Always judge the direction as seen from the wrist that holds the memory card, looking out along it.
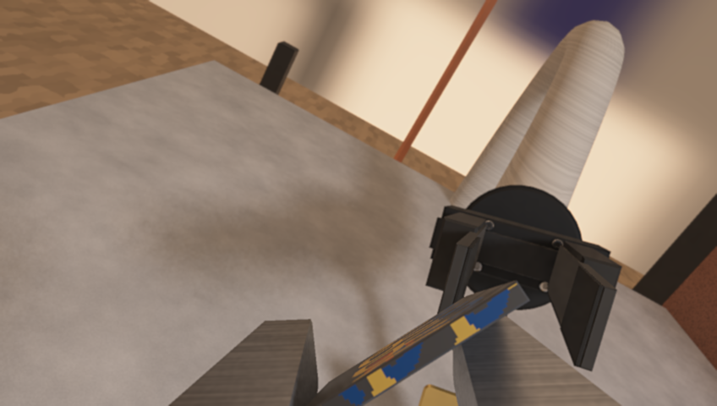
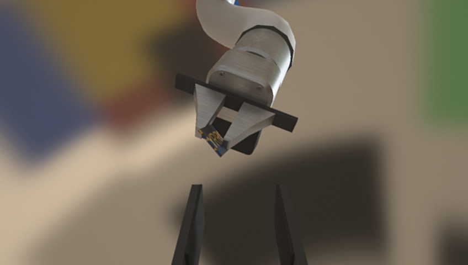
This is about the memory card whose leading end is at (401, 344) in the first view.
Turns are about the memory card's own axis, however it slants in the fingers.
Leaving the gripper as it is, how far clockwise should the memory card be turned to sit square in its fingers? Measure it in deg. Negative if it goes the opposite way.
+29

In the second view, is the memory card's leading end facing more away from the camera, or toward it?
Toward

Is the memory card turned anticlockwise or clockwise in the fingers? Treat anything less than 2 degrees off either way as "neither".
Anticlockwise
